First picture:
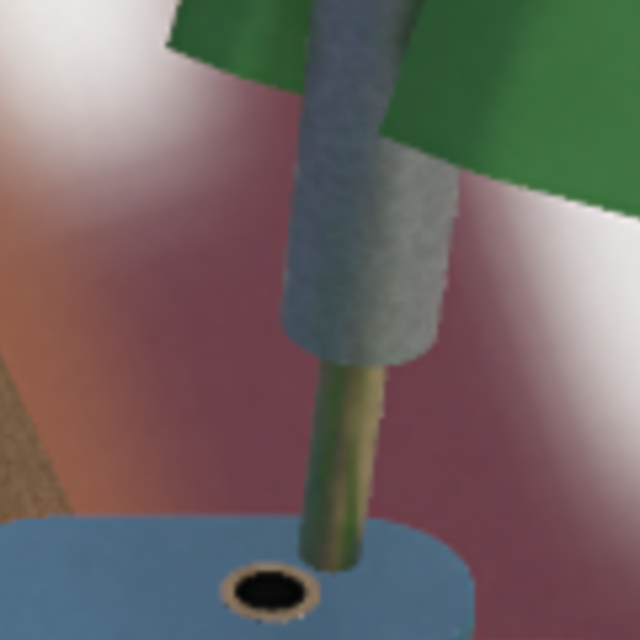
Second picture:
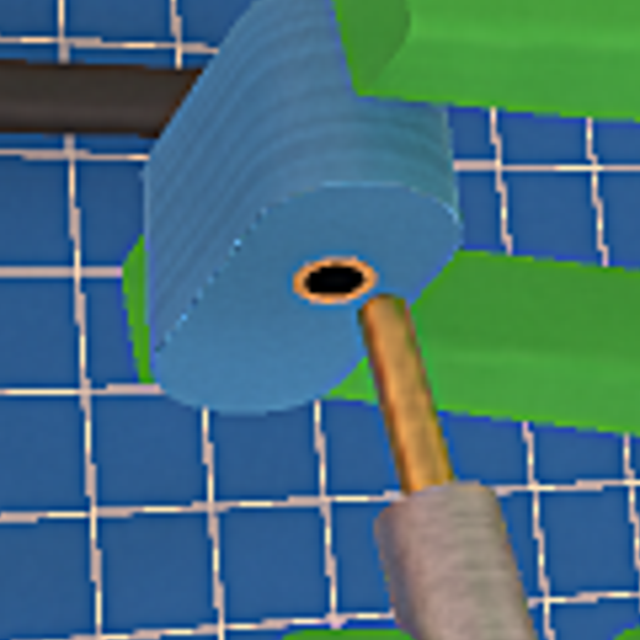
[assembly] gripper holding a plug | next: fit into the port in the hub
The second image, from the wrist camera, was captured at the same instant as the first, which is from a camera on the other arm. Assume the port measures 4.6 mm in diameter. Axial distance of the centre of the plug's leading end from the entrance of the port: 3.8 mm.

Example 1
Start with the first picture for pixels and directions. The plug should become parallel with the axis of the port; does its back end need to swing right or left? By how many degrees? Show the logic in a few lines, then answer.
Tip at (328, 558)
30 mm back along its center line: (380, 141)
If it were straight, that would be at (342, 114)
The difference has a component of 38.3 px right
At about 18.1 px/mm, that's 38.3 / 18.1 = 2.1 mm
Its back end leans asin(2.1 / 30) = 4° that way, so its tip points left
=> 4 deg left
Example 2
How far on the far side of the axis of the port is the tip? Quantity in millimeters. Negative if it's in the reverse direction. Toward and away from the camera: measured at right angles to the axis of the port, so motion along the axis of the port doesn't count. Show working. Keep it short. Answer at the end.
The first picture: tip at (328, 558), port at (270, 591)
The second picture: tip at (380, 303), port at (334, 280)
Let g be the gap along the axis, d the offset away from the first picture's camera, and s the offset to the right in the first picture
s ≈ 3.6 mm
In the first picture it looks 2.1 mm out along the axis: 0.82 g + 0.57 d - 0.01 s = 2.1
In the second picture it looks 3.3 mm across the axis (right is positive): -0.86 d + 0.51 s = 3.3
Solving: g = 3.8 mm, d = -1.7 mm
=> -1.7
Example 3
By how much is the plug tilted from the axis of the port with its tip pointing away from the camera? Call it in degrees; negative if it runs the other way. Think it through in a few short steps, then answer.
If it were straight, the plug would be seen about 56° from end-on
It's seen about 50° from end-on
Its back end leans 56 - 50 = 6° toward the camera, so its tip points away from the camera
=> 6
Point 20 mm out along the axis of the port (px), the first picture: (275, 315)
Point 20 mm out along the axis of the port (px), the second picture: (355, 515)
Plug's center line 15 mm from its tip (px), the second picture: (426, 477)
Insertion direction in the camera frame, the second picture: [-0.14, -0.83, 0.53]
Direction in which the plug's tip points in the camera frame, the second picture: [-0.27, -0.81, 0.52]
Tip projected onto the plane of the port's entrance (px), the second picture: (376, 261)
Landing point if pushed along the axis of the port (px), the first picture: (326, 609)
